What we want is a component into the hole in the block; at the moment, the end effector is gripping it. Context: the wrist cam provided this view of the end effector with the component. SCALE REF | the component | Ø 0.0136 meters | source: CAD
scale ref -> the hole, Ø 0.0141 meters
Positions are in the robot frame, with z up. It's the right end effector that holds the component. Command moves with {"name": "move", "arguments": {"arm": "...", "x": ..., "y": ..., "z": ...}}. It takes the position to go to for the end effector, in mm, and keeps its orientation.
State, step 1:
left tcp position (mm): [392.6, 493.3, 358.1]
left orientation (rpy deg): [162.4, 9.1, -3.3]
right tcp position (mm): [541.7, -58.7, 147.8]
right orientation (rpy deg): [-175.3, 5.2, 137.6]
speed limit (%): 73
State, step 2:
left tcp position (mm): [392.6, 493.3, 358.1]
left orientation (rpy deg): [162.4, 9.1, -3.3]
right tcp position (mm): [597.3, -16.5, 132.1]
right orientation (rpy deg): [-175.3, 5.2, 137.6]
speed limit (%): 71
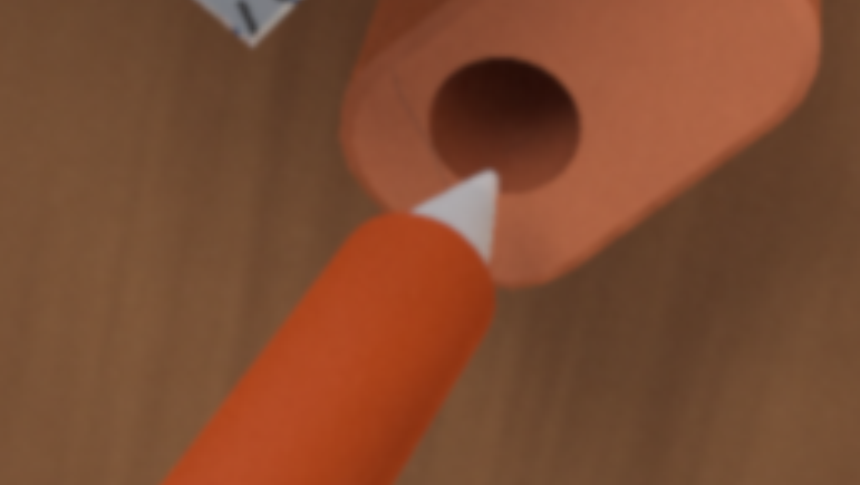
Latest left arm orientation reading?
[162.4, 9.1, -3.3]

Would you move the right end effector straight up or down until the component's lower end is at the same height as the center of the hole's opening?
{"name": "move", "arguments": {"arm": "right", "x": 597.3, "y": -16.5, "z": 123.0}}
